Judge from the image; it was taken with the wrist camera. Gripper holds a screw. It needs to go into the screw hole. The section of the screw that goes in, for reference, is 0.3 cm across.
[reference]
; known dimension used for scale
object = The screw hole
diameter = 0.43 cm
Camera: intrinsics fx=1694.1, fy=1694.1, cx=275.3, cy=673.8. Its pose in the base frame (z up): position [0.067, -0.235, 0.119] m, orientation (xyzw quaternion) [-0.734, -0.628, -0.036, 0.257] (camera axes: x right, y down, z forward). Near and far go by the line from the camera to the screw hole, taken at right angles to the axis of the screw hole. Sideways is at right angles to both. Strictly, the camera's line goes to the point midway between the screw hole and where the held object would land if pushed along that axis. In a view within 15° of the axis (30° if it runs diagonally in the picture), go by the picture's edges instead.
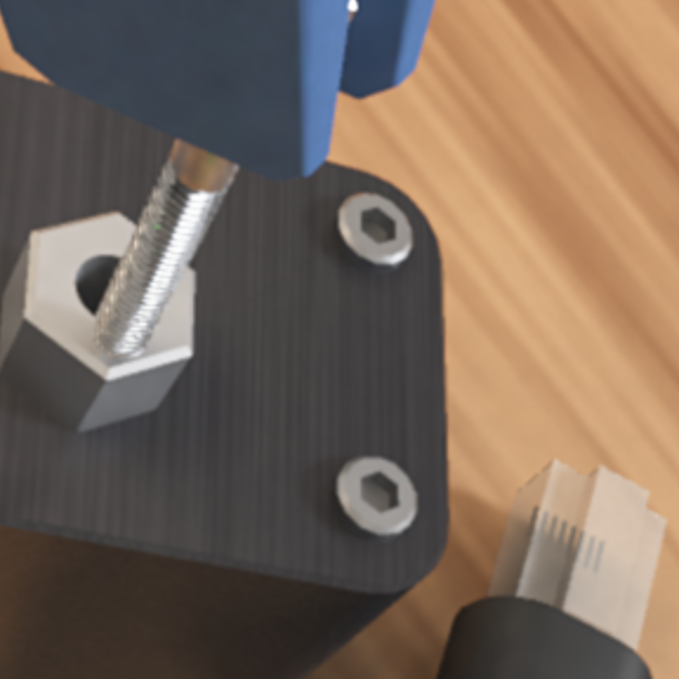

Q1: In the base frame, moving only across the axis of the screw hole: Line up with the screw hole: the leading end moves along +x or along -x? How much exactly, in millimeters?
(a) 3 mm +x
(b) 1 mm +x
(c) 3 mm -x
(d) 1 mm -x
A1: c
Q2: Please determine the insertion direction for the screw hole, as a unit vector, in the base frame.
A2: [0.00, 0.00, -1.00]
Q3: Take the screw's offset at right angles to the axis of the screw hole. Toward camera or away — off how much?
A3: 3 mm toward the camera.
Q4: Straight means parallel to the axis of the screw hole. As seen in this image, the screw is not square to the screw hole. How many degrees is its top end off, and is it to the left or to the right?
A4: 3 degrees, to the left
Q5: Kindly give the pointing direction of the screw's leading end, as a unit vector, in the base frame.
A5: [0.05, 0.02, -1.00]
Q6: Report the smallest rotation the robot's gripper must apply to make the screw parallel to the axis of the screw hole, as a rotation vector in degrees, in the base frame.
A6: [-1, 3, 0]
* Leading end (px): [119, 334]
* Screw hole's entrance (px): [114, 290]
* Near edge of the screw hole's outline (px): [97, 319]
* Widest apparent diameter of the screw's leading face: 59 px
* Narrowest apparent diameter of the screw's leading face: 47 px
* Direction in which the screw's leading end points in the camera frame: [-0.35, 0.37, 0.86]
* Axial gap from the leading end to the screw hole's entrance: 1 mm
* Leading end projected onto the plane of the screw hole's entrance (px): [112, 346]
